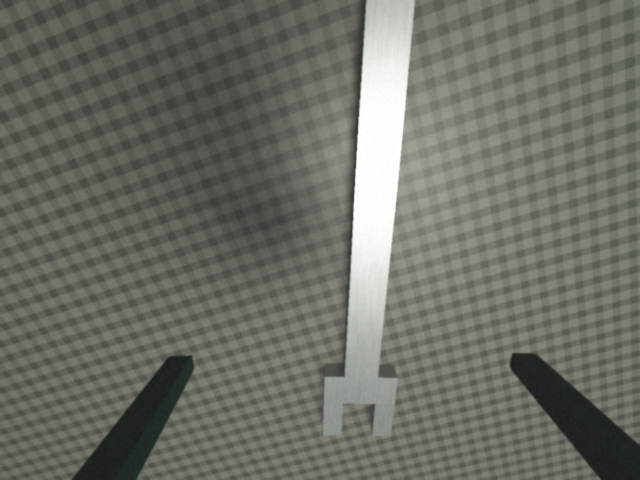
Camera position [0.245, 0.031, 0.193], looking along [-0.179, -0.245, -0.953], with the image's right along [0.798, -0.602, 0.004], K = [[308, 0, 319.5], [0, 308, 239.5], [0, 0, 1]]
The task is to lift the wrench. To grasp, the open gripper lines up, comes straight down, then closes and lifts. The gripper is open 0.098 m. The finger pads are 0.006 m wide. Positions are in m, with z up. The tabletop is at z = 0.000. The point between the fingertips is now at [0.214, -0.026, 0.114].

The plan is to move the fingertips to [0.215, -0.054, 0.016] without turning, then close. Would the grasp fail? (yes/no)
yes

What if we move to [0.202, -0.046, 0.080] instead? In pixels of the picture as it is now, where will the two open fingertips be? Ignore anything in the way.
[236, 352] and [460, 351]

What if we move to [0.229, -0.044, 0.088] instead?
[278, 328] and [526, 327]

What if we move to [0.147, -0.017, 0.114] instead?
[32, 442] and [320, 440]

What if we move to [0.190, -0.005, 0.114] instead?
[88, 355] and [409, 353]

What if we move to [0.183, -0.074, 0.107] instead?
[229, 470] and [482, 468]

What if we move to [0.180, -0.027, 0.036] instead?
[205, 299] and [376, 298]

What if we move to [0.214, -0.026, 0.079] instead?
[226, 304] and [460, 302]
